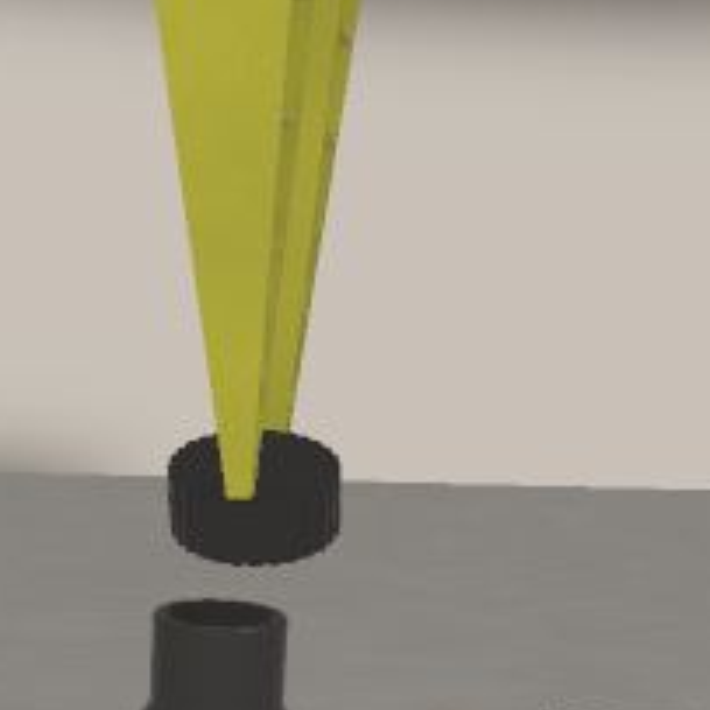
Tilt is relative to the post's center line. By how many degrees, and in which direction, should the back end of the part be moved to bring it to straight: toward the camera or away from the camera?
18°, away from the camera

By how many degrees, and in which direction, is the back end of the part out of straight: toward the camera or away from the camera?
18°, toward the camera

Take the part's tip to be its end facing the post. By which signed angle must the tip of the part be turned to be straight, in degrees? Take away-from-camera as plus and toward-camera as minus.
-18°

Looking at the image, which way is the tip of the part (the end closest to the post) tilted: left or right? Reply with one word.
right

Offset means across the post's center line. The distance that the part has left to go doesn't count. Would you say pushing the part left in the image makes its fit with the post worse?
No

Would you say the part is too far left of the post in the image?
No

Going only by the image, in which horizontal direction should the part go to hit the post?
Leftward
